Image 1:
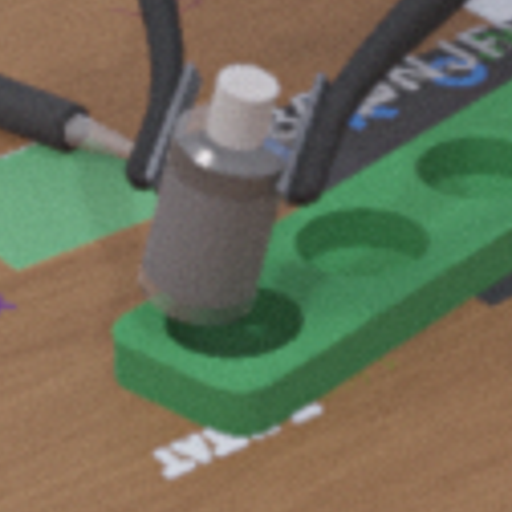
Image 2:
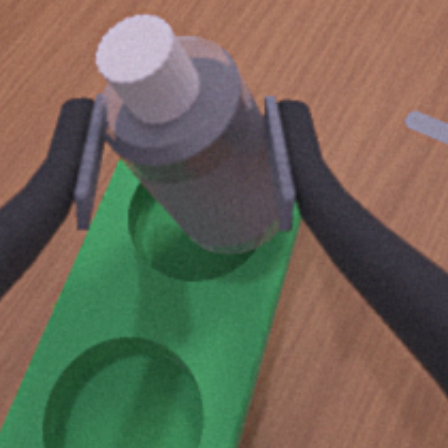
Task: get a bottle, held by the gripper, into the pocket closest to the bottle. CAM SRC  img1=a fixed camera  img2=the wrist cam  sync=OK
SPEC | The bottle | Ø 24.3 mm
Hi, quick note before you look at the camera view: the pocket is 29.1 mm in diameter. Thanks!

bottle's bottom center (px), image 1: (194, 294)
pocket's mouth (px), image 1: (234, 321)
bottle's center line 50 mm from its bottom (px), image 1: (244, 98)
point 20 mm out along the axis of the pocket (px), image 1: (231, 238)
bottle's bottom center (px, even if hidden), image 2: (238, 200)
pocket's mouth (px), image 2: (197, 213)
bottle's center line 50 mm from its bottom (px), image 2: (143, 62)
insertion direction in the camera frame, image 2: [0.06, 0.56, 0.83]
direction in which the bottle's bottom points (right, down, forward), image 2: [0.31, 0.53, 0.79]
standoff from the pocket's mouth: 4.8 mm
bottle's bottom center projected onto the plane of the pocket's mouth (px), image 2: (238, 210)
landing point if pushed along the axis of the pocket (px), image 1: (194, 314)
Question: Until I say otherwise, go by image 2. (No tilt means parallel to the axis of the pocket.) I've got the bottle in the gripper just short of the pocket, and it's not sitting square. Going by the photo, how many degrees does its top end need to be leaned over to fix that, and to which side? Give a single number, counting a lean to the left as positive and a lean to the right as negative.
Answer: -14°
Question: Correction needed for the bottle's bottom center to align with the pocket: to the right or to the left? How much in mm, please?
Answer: left, 8.7 mm
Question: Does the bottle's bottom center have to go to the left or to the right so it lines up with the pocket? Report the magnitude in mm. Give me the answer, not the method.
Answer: left, 8.7 mm
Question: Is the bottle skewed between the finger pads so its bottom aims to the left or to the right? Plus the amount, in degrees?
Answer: right, 20 degrees
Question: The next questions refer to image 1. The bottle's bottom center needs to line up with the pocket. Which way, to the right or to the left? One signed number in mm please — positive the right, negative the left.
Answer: 8.1
